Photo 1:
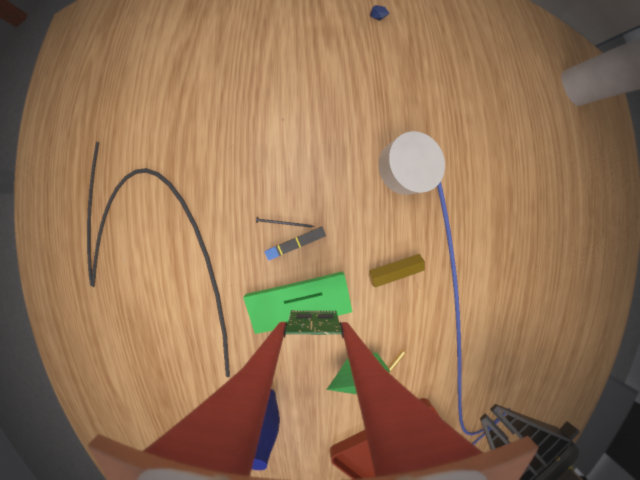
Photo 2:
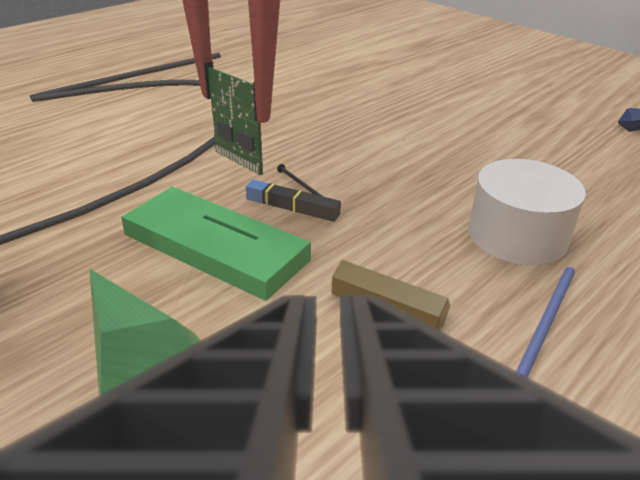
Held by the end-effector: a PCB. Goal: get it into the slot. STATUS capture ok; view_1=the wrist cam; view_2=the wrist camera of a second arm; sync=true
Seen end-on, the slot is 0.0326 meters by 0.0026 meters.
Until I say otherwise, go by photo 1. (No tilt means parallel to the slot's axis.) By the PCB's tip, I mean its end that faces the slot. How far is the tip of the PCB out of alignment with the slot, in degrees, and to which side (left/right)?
3 degrees, right

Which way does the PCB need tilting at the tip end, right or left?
Left

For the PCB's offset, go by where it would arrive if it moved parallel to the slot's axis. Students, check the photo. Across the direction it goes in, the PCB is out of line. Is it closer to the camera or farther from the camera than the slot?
Closer

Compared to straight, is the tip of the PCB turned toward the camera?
No

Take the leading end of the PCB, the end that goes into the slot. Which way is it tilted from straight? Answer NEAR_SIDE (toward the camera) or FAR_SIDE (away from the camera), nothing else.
FAR_SIDE

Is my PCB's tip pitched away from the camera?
Yes.

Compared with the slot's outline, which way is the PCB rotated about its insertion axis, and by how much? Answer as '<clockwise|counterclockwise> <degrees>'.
clockwise 14

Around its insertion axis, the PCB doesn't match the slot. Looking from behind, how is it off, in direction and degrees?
Clockwise by 14°

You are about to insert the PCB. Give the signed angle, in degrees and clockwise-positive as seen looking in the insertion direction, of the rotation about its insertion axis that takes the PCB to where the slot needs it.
-14°

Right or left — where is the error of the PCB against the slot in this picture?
Right

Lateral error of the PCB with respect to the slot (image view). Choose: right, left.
Right

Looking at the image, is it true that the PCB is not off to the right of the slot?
No
